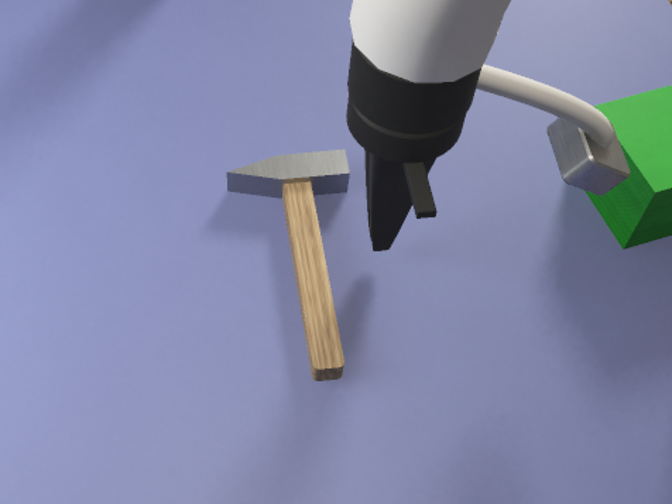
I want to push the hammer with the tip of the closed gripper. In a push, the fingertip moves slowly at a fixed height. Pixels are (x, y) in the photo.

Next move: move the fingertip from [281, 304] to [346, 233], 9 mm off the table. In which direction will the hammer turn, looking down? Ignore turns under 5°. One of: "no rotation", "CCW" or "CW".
CCW
